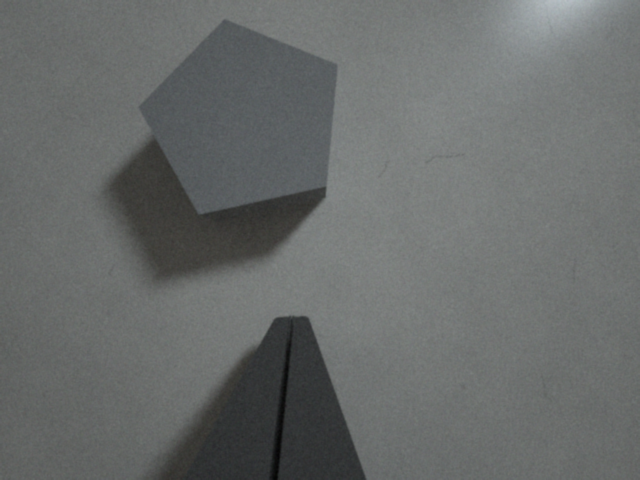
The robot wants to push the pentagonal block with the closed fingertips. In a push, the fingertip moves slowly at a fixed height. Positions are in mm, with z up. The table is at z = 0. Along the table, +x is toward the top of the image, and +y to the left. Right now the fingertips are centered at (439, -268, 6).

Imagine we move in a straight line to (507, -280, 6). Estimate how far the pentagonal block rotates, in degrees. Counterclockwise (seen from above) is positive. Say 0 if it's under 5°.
32
